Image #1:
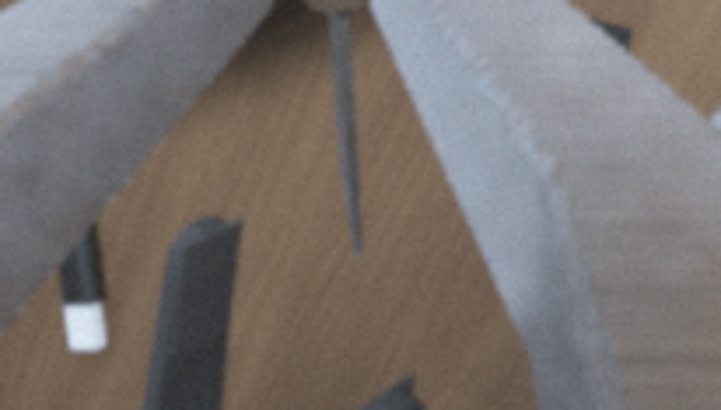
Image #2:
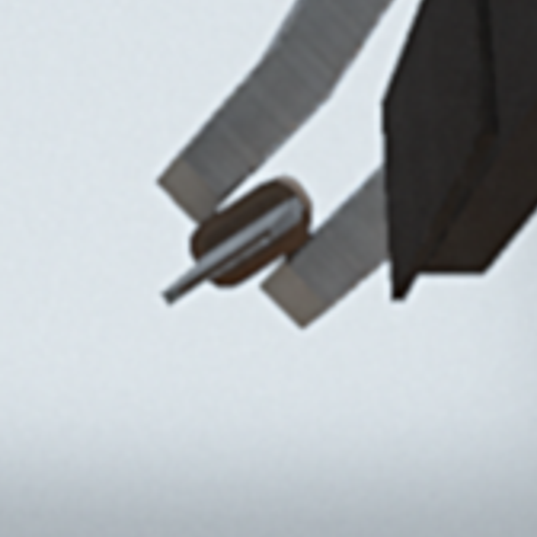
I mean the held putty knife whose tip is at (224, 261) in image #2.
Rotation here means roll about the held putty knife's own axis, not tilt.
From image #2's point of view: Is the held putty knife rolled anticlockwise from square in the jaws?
No

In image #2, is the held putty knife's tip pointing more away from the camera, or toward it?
Toward

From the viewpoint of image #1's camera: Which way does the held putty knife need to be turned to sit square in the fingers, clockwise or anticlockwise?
Clockwise

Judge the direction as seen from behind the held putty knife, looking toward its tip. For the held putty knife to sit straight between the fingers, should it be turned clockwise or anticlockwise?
Clockwise
